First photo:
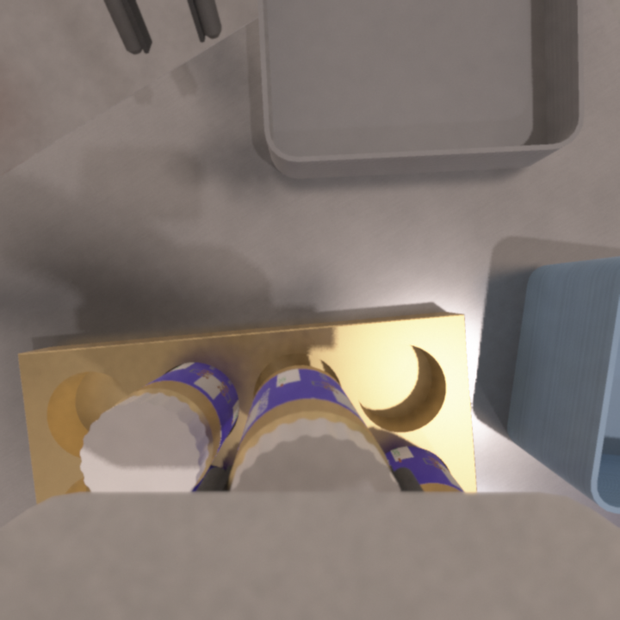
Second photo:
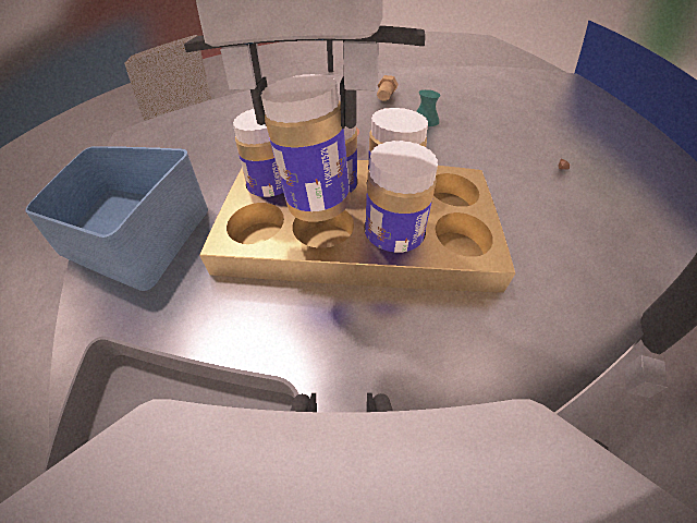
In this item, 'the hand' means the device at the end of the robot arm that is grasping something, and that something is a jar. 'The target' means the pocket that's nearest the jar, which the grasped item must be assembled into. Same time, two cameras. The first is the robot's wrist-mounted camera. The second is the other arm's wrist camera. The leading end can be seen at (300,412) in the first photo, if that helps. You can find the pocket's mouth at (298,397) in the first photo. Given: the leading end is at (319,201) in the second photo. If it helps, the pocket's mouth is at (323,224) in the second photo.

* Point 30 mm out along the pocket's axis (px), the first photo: (295,416)
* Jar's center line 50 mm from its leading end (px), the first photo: (306,458)
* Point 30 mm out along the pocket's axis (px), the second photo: (320,193)
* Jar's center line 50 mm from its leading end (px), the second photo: (308,140)
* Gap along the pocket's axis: 22.1 mm
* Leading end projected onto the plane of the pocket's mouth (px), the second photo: (321,223)
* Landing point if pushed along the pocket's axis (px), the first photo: (301,399)

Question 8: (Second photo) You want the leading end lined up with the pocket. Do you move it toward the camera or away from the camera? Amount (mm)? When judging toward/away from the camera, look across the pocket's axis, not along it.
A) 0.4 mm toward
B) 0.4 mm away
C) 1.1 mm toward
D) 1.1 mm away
C

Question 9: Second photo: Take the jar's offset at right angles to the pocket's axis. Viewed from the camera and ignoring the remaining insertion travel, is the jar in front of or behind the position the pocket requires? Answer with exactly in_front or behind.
behind
